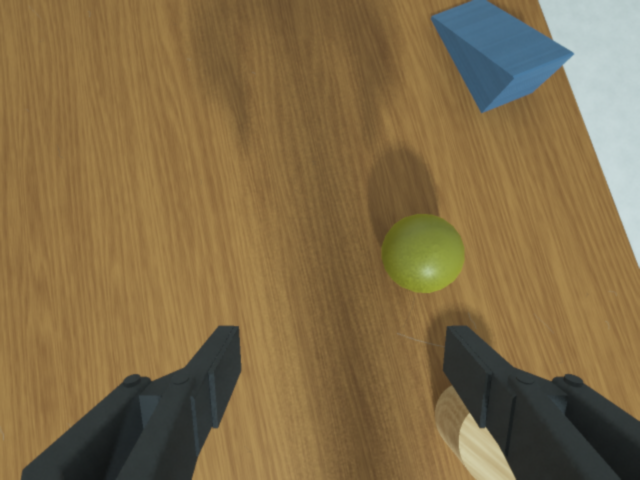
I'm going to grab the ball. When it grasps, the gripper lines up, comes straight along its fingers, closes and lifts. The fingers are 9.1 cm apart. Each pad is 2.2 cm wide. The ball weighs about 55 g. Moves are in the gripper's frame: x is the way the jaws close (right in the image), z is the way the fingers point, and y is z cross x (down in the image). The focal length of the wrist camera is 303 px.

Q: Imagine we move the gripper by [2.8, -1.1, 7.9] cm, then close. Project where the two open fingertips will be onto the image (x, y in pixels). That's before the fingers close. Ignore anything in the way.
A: [309, 272] and [440, 272]

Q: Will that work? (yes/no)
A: no

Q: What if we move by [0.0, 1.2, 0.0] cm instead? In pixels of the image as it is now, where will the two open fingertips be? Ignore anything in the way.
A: [242, 372] and [441, 372]

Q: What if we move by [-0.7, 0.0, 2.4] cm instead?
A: [238, 323] and [411, 323]

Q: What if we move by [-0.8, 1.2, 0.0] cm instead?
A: [224, 371] and [425, 371]

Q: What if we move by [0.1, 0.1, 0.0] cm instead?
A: [242, 350] and [445, 350]

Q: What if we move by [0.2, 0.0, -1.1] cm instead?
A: [239, 362] and [459, 362]

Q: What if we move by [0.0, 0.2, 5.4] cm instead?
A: [263, 303] and [408, 303]

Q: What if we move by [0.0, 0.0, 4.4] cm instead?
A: [259, 307] and [414, 307]
